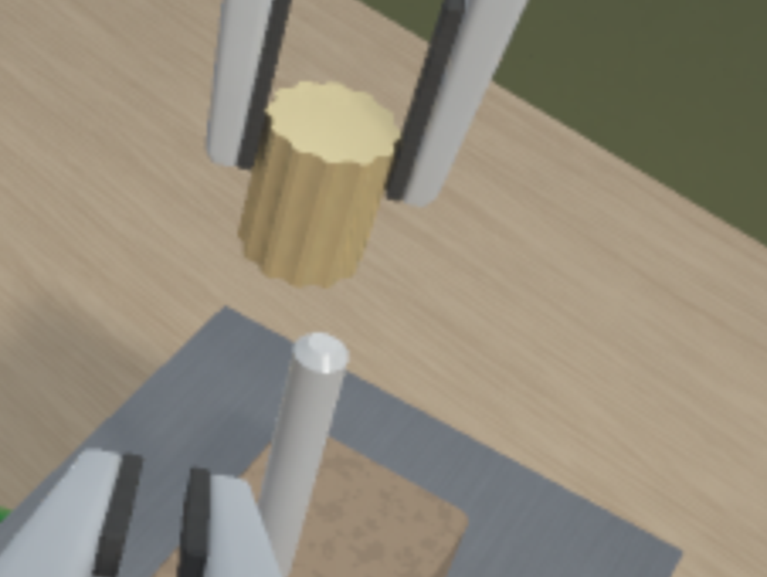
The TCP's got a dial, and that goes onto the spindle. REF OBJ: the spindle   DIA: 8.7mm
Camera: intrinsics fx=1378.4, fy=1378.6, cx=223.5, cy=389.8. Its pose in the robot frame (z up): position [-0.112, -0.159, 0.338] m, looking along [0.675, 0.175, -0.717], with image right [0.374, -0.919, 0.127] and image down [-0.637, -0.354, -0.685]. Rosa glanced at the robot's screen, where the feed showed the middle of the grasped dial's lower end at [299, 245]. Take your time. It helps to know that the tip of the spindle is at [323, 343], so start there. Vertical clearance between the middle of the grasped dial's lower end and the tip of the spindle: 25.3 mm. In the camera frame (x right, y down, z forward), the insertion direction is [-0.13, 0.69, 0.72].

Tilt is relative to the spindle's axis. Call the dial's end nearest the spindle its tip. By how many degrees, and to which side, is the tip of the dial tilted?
2.4° to the left

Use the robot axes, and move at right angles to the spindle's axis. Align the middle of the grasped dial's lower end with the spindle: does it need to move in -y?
Yes

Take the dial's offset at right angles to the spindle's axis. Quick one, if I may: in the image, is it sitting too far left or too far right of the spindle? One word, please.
left

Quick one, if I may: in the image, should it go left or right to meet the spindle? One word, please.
right

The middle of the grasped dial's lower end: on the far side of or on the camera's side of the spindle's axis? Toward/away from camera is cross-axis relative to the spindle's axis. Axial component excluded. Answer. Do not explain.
Camera's side

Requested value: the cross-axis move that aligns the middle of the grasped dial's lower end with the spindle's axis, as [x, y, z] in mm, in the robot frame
[9.8, -4.9, 0.0]

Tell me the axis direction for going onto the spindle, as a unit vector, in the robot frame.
[0.00, 0.00, -1.00]

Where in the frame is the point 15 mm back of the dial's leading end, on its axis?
[323, 159]

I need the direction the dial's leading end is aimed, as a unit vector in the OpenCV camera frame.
[-0.17, 0.68, 0.72]

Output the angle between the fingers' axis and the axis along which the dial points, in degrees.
0.0

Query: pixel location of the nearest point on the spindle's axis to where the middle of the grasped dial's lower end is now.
[355, 218]

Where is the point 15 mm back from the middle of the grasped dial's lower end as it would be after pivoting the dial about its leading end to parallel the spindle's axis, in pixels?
[318, 158]
